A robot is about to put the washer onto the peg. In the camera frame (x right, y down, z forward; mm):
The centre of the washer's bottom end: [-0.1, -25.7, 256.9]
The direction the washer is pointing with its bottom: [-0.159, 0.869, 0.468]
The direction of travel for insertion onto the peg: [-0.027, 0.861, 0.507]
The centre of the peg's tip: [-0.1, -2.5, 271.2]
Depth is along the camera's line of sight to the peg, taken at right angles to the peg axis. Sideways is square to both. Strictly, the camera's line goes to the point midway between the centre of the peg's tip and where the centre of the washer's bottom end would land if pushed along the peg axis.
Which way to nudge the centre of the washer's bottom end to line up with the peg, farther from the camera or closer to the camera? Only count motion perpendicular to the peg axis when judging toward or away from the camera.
farther
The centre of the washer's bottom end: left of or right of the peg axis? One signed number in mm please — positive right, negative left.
-0.7
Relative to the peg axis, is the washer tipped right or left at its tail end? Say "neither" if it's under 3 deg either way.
right
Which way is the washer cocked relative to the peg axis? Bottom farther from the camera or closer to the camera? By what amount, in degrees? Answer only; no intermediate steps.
closer, 2 deg
